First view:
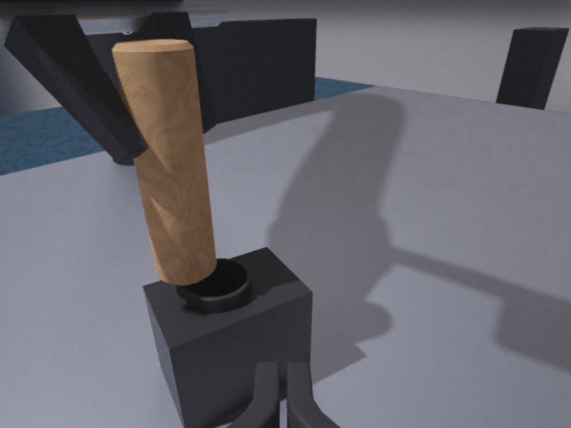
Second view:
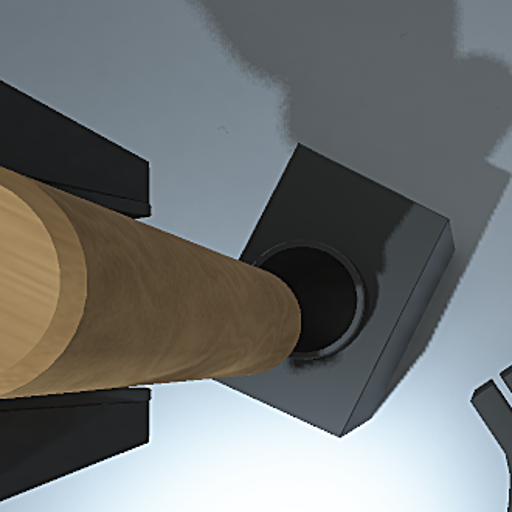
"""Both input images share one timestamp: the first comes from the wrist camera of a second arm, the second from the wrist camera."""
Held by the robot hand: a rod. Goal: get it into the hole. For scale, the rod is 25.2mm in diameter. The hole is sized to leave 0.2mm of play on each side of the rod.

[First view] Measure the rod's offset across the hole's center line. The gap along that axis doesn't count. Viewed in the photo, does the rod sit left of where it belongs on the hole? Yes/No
Yes
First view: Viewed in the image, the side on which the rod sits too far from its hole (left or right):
Left
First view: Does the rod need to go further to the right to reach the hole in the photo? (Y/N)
Y
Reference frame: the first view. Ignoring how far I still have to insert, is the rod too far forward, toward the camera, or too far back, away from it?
It's too far back.
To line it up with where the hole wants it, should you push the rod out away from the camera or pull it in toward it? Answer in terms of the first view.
Pull in
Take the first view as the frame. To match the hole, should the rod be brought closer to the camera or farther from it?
Closer
